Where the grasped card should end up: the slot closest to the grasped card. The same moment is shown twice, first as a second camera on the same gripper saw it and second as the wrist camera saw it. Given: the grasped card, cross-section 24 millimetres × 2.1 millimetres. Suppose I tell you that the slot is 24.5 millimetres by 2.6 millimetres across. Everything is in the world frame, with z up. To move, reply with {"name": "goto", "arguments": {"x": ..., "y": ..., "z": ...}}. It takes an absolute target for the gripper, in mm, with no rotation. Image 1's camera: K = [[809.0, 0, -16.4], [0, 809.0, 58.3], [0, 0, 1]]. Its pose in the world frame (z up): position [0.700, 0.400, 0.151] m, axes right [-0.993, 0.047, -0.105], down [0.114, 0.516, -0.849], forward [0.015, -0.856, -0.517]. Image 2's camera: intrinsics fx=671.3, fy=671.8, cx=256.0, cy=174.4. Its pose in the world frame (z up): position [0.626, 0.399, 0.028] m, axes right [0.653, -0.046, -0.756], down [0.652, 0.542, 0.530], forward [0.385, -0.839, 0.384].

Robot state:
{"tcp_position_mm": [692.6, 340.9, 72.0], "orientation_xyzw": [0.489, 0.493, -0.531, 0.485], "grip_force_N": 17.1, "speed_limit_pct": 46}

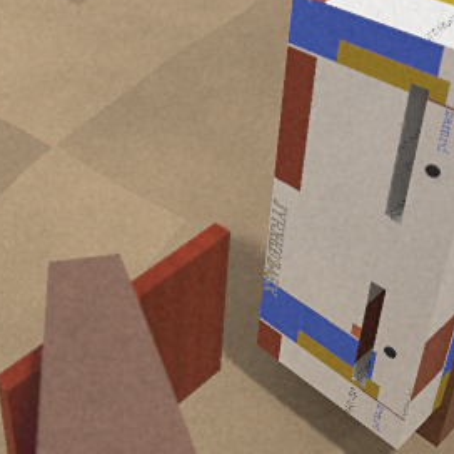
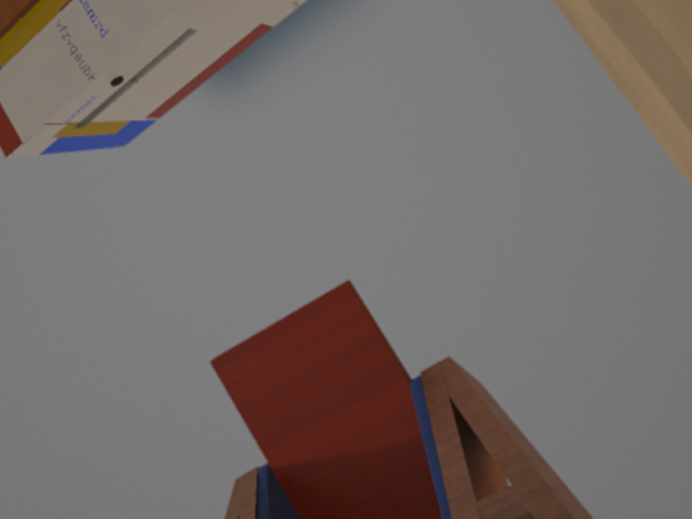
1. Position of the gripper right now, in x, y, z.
[692.6, 340.9, 72.0]
